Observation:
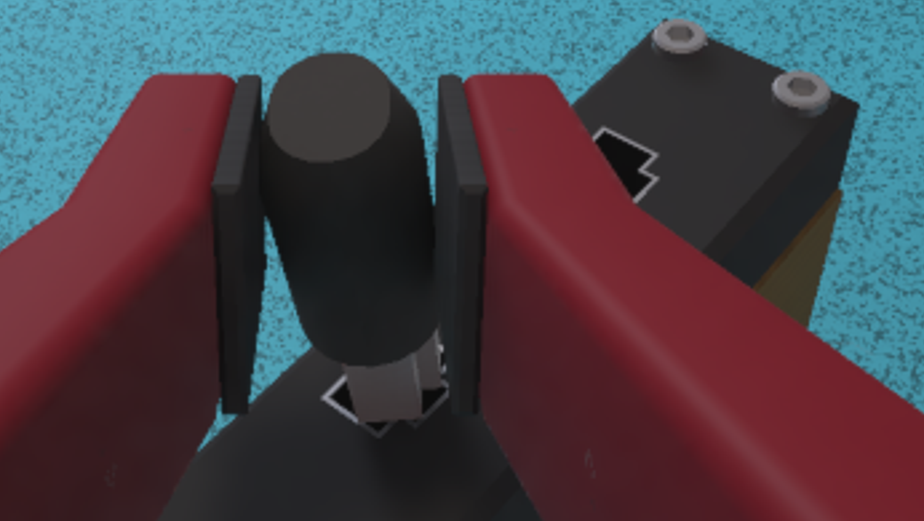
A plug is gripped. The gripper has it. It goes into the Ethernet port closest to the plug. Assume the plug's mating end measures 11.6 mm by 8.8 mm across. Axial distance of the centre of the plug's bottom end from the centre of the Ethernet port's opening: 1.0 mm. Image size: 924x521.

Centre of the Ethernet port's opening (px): [390, 377]
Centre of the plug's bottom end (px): [388, 371]
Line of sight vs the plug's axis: 30°
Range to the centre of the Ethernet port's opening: 14.3 cm
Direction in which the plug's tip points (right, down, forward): [0.13, 0.61, 0.78]
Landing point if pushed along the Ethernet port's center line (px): [389, 377]
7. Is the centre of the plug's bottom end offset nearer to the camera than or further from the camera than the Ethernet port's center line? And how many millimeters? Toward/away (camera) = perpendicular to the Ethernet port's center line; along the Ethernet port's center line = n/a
Further, 0.1 mm
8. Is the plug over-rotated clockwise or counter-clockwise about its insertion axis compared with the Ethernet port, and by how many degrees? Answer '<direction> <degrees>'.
counter-clockwise 42
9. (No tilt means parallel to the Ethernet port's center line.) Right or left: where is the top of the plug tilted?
left
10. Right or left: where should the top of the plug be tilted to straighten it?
right
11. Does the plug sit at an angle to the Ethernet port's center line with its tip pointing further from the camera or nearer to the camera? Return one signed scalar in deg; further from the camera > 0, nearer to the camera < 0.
7
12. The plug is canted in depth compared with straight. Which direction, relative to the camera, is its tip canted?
Away from the camera
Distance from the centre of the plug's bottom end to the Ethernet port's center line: 0.2 mm
